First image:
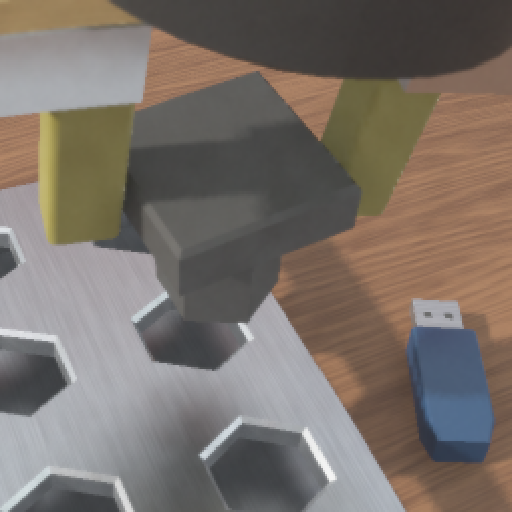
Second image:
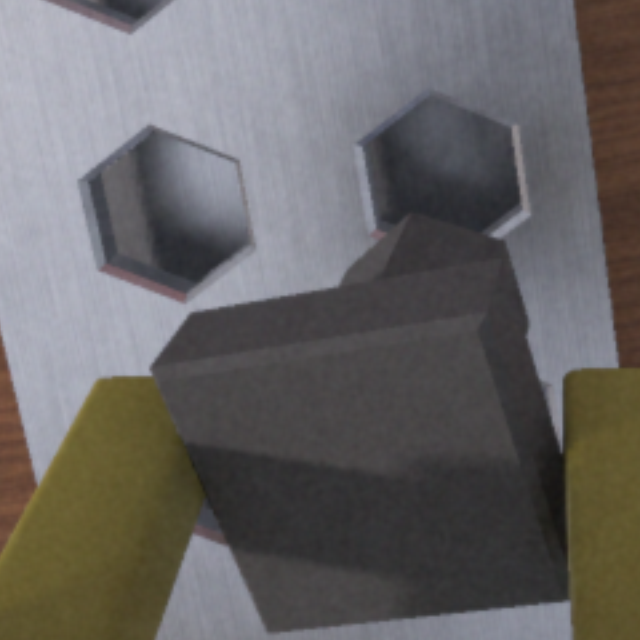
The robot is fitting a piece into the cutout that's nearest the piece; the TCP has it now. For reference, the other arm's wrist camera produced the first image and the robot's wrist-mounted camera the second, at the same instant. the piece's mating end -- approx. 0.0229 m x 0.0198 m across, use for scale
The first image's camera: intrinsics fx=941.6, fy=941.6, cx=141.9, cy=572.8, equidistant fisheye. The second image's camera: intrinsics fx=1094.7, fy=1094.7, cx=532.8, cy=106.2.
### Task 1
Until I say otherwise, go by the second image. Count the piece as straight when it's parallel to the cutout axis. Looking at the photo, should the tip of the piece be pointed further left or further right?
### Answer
It should be pointed further left.
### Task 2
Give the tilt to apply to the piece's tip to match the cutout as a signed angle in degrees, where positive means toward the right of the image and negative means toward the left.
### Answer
-3.6°
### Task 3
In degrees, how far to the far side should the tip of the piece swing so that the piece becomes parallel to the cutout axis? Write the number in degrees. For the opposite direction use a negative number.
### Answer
12.2
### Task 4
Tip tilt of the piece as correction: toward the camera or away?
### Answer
As correction, the tip should be tilted 12.2° away from the camera.
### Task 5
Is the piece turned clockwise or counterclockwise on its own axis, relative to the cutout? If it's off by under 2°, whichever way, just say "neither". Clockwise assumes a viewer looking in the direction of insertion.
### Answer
counterclockwise
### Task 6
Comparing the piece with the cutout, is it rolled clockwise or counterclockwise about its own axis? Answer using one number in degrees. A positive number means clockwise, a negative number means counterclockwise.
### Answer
-6.6
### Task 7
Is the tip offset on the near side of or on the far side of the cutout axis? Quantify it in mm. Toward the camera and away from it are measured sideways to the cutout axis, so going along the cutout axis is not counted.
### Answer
8 mm to the far side
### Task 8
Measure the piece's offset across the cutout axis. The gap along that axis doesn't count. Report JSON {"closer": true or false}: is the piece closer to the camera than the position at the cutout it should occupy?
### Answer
{"closer": false}
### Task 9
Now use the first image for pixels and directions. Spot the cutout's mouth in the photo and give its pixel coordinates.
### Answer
(192, 328)
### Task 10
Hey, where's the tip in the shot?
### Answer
(217, 280)
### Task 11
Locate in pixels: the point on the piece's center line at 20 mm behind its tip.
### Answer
(220, 212)
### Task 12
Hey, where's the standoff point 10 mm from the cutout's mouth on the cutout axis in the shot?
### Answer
(195, 293)
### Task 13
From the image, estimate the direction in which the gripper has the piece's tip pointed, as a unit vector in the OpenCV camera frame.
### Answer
[0.04, 0.32, 0.95]
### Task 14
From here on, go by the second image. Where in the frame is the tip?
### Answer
(439, 292)
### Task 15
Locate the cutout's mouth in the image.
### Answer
(442, 180)
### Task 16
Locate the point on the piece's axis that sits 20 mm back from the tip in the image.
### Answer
(402, 393)
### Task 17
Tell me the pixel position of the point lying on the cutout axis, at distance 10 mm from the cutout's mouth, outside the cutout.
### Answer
(436, 200)
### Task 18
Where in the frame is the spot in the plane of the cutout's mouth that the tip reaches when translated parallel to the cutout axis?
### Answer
(452, 239)
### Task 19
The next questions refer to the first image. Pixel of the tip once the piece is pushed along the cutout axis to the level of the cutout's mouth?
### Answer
(208, 355)
